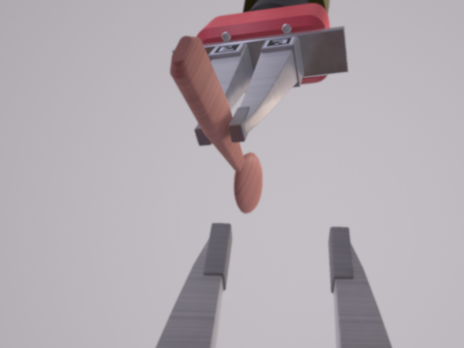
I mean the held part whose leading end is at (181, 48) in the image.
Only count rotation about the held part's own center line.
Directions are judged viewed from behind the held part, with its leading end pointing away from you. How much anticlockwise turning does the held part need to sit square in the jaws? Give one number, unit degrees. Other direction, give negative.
-18.9
